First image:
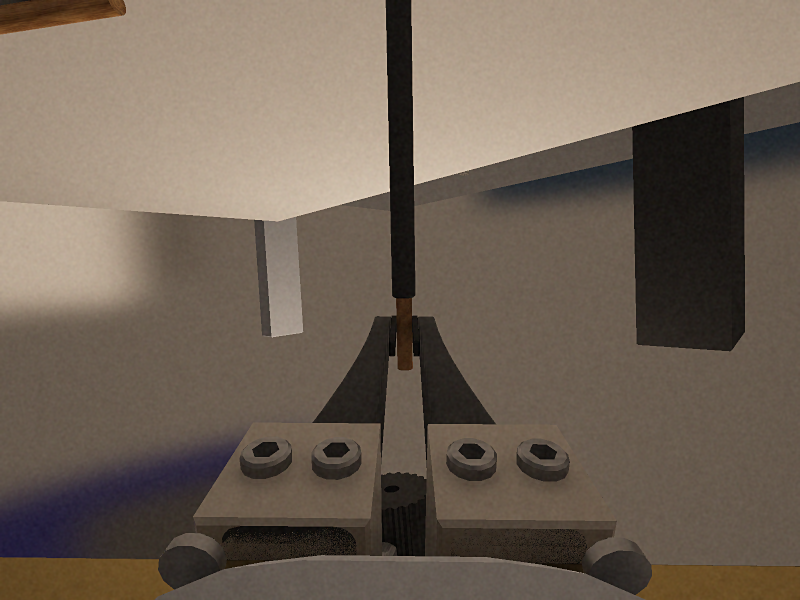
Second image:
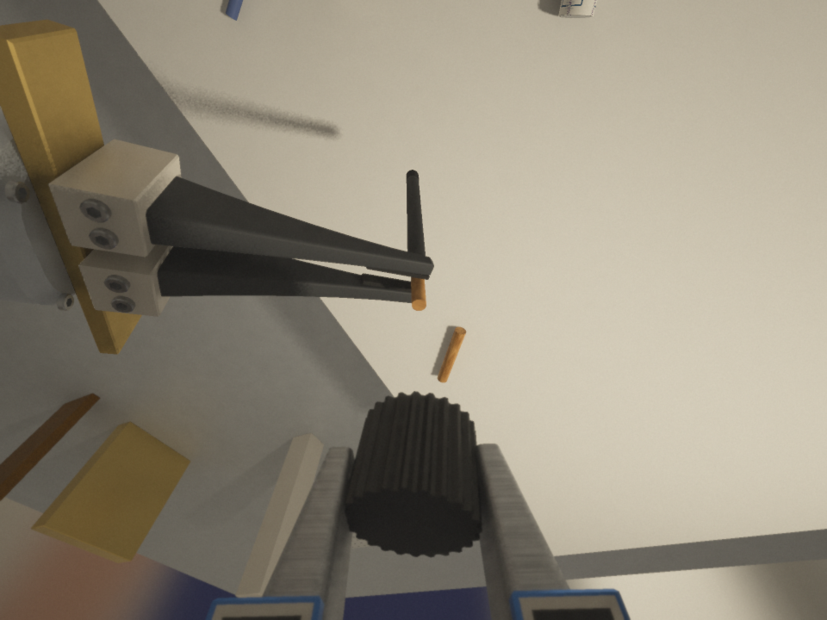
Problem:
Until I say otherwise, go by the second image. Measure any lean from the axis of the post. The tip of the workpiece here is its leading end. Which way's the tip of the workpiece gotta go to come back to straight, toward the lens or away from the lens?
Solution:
Toward
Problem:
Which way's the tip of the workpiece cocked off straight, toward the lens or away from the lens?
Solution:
Away
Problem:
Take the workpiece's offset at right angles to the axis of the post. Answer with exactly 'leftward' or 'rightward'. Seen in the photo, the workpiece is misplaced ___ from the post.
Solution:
leftward
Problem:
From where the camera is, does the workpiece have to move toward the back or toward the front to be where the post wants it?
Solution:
front
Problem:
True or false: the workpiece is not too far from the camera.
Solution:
False
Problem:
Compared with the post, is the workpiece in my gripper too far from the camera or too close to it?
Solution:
It's too far from the camera.
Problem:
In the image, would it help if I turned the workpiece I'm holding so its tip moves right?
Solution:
No
